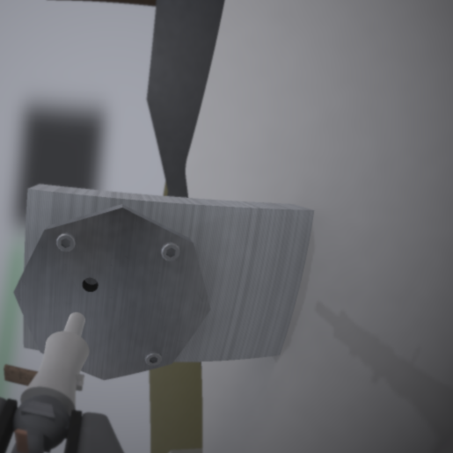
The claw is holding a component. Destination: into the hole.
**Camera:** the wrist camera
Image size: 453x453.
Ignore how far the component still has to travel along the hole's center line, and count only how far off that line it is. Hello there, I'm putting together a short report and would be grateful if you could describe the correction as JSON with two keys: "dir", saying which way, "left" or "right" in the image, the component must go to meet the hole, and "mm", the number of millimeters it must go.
{"dir": "right", "mm": 1.6}

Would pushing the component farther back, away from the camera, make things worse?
Yes

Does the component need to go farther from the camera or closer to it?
Closer to the camera, by 4.1 mm.

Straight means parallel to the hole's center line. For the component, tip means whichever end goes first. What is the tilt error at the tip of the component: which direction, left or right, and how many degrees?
Right, 2°

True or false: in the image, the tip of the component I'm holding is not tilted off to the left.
True

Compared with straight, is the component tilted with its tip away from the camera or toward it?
It's tilted with its tip toward the camera.

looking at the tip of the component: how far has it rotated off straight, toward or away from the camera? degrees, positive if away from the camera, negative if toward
-2°
